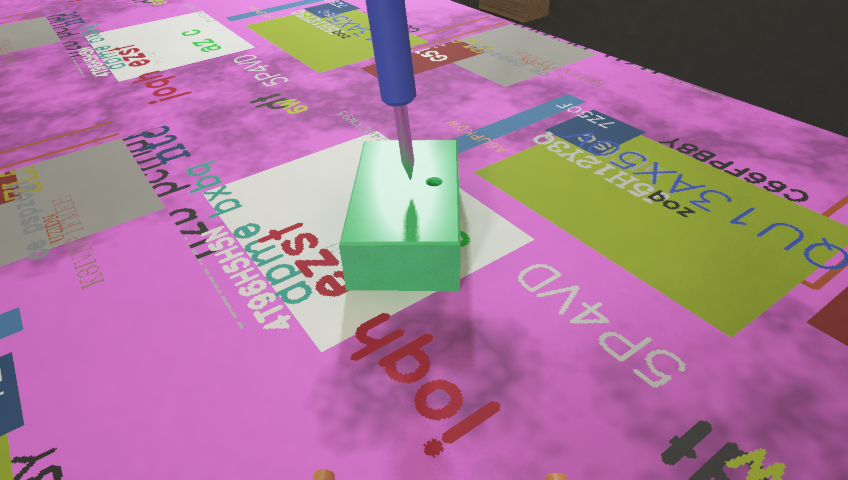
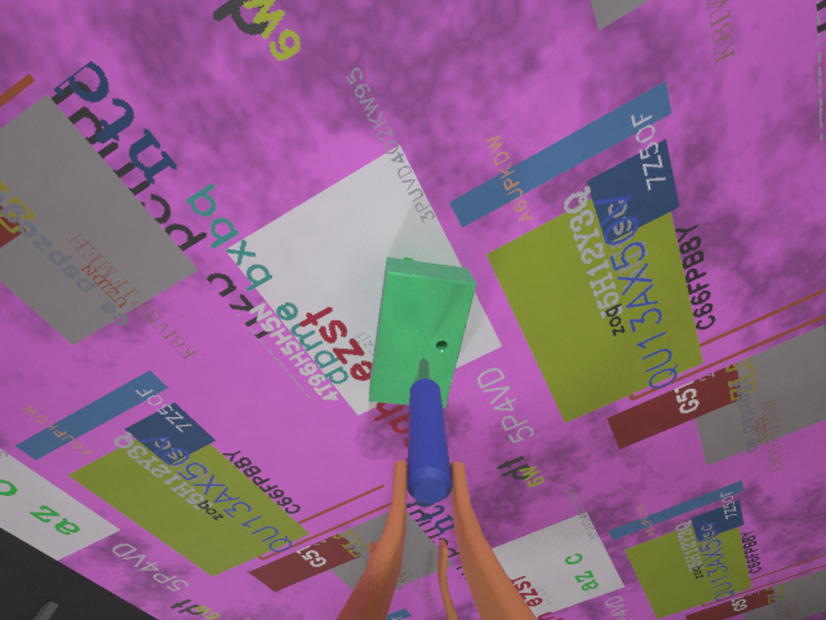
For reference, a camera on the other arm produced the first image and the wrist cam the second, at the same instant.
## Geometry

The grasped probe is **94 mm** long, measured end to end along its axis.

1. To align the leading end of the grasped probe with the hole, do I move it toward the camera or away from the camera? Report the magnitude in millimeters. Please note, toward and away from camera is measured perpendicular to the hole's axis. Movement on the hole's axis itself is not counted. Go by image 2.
2 mm toward
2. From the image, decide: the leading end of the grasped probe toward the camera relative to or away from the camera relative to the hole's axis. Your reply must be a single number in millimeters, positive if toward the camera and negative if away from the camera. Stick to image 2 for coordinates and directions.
-2
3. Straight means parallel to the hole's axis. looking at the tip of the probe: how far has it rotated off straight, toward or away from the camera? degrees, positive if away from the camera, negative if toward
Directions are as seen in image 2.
+8°
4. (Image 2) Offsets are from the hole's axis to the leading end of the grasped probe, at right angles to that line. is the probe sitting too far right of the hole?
no
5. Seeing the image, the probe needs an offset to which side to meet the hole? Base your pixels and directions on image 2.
The right
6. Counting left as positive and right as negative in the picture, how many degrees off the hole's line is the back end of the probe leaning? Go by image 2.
3°
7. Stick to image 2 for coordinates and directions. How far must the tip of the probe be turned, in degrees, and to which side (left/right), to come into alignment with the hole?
3 degrees, left
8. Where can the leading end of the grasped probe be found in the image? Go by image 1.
[410, 179]
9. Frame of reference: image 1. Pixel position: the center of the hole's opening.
[434, 181]
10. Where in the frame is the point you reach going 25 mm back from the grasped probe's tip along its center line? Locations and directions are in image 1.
[402, 124]
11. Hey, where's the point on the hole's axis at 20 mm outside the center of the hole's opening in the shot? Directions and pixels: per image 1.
[433, 141]
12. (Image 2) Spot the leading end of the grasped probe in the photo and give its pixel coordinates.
[423, 357]
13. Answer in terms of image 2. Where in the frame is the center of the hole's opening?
[441, 346]
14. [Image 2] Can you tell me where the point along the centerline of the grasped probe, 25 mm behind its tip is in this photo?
[424, 380]
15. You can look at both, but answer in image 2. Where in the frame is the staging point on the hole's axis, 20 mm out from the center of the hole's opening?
[447, 366]
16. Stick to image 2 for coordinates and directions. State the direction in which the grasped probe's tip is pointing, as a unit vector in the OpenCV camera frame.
[0.01, -0.31, 0.95]
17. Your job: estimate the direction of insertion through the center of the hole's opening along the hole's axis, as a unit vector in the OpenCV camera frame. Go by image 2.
[-0.07, -0.43, 0.90]
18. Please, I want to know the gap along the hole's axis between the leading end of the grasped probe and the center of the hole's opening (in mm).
5
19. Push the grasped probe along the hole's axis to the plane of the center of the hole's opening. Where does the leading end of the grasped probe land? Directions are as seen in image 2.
[422, 353]
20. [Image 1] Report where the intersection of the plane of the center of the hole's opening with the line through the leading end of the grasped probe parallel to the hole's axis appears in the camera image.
[411, 189]
